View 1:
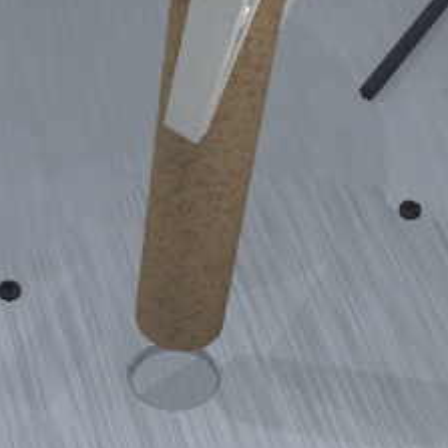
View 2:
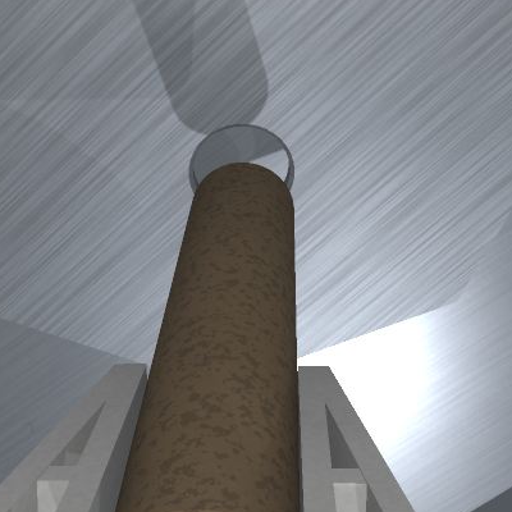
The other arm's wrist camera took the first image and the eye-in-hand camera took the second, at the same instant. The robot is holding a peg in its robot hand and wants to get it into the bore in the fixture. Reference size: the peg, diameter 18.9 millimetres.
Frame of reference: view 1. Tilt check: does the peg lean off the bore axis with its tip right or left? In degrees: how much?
5 degrees left
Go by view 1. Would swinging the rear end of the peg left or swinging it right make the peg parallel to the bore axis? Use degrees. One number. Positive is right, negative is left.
-5
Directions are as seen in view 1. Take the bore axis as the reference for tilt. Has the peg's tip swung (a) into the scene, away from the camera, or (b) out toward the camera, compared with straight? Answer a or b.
b
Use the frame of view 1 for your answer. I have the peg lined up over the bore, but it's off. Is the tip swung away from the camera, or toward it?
Toward the camera.
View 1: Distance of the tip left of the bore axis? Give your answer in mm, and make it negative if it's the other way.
-1.0
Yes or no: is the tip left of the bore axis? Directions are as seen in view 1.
no
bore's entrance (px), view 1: (174, 372)
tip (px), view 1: (179, 317)
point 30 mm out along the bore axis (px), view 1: (174, 282)
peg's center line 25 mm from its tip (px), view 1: (192, 232)
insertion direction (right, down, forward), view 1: [-0.01, 0.54, 0.84]
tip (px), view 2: (242, 210)
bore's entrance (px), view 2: (241, 173)
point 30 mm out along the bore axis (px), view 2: (247, 243)
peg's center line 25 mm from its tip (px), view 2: (236, 270)
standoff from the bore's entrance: 19.0 mm
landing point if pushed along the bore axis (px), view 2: (239, 168)
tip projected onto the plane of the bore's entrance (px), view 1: (178, 372)
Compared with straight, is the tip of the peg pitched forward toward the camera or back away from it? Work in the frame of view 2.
The tip is pitched back away from the camera.
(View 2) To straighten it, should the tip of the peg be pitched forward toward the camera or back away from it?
The tip should be pitched forward toward the camera.
